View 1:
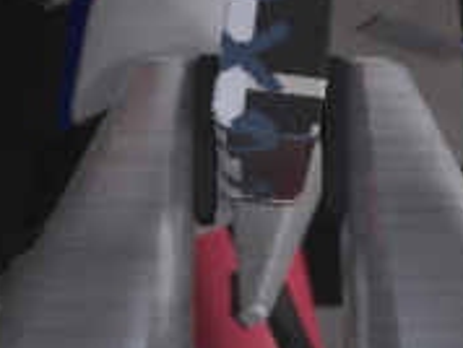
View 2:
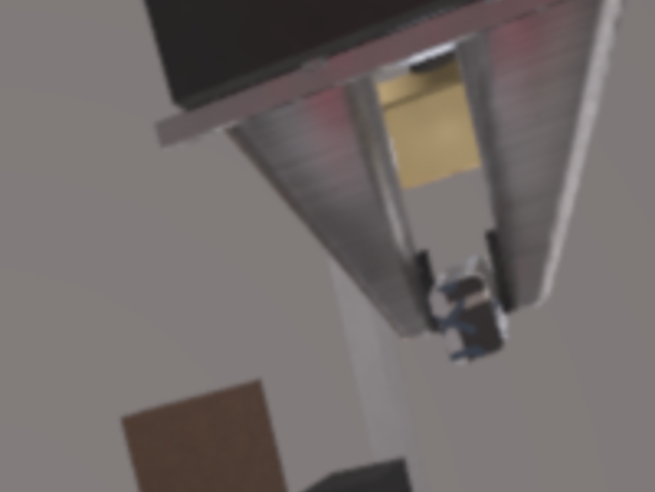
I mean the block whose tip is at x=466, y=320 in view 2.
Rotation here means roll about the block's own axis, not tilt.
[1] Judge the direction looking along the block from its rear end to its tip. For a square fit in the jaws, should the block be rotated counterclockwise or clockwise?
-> counterclockwise

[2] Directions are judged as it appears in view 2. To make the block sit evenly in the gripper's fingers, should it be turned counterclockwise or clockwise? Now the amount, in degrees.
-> clockwise, 6 deg

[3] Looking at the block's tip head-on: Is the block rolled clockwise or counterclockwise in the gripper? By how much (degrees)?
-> counterclockwise, 6 deg

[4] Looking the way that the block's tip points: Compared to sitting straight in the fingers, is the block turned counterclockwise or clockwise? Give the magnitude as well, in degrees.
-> clockwise, 6 deg

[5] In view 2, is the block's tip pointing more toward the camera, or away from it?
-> toward
